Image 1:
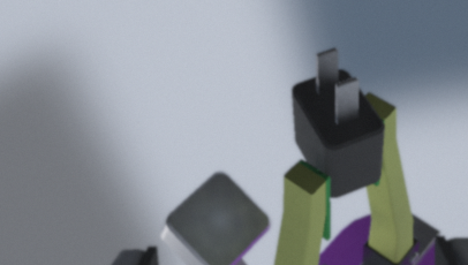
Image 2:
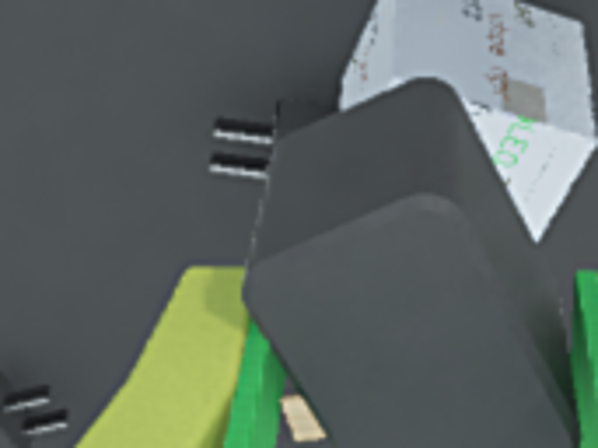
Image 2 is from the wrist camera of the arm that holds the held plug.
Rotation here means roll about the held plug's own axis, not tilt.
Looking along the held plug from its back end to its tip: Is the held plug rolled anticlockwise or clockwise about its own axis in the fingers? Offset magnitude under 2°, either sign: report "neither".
Anticlockwise
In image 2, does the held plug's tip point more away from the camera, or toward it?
Away
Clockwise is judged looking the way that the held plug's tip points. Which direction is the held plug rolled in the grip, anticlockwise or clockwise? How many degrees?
Anticlockwise, 26°
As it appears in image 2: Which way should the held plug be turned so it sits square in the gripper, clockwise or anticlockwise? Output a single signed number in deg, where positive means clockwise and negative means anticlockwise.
26
